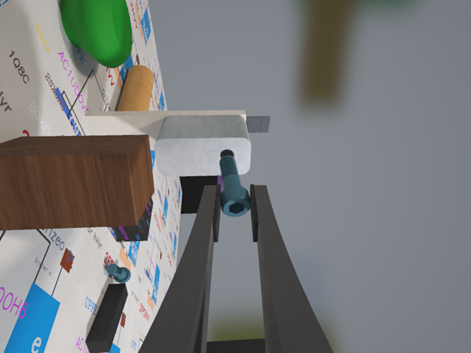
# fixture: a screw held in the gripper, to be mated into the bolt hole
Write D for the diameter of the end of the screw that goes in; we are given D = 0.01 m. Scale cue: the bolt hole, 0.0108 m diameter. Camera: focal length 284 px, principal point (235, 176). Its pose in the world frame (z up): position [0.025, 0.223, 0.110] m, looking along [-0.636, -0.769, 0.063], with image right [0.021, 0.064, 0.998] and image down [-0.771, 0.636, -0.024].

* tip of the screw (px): (227, 161)
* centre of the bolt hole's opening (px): (226, 156)
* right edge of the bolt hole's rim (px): (233, 155)
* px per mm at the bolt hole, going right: 1.3
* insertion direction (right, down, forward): [-0.07, -0.56, 0.83]
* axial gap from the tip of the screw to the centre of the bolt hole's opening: 42 mm
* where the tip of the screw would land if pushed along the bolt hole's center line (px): (224, 132)

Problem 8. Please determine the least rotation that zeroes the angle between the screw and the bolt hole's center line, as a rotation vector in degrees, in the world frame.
[-5, 0, -7]

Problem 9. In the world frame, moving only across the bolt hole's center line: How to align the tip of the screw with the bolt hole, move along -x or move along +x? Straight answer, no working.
-x

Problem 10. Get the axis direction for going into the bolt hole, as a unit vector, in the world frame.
[-0.10, -1.00, 0.00]

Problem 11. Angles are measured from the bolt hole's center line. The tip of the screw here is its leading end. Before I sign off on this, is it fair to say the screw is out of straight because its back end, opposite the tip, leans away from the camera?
Yes

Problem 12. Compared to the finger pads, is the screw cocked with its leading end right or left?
left

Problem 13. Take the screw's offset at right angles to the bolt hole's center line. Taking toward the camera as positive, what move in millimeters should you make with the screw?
-20 mm

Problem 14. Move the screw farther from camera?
Yes

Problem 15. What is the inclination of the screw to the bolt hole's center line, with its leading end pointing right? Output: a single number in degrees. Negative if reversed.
-4.3

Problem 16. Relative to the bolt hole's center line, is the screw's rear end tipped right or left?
right
